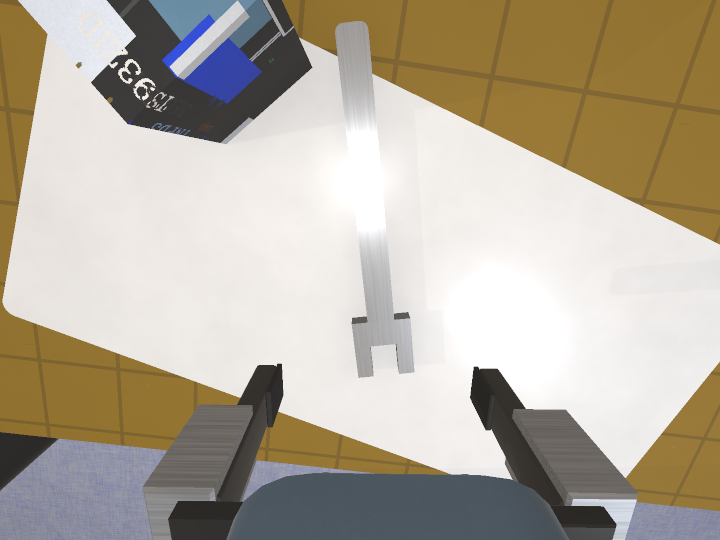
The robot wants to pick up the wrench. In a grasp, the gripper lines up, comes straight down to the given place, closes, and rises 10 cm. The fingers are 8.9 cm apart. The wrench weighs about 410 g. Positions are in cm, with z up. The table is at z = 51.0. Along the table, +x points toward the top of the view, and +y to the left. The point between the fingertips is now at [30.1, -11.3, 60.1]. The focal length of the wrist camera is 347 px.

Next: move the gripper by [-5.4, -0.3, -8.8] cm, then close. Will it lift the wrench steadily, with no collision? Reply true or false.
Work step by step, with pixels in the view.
Open fingertips: [316, 374] and [433, 376]
Their height above the table: 0.3 cm
Way in: clear.
The fingers overlap it by 0.8 cm from their tips.
Width at the pads: 4.1 cm
Once gripped, the pads press on it head-on.
Weight: about 410 g
Center of mass: [372, 236], 10.1 cm horizontally from the middle of where it's gripped
That's more twist than the pads can resist.
Answer: false
